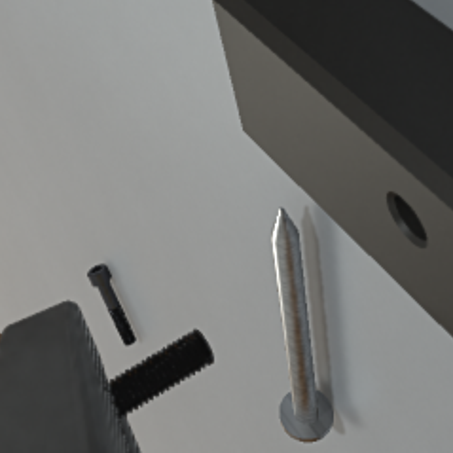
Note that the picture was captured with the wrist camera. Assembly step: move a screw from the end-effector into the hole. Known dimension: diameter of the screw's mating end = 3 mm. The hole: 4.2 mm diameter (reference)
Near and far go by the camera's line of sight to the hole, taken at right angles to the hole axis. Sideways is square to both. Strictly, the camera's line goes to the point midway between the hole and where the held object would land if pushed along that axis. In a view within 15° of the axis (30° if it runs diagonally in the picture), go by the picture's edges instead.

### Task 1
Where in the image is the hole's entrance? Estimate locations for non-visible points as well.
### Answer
(406, 220)
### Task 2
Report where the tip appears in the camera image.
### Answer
(204, 345)
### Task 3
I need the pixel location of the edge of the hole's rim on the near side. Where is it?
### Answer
(414, 215)
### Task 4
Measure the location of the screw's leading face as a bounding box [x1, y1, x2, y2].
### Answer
[194, 327, 215, 363]
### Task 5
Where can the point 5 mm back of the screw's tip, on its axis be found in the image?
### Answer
(151, 377)
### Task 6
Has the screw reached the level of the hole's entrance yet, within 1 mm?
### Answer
no
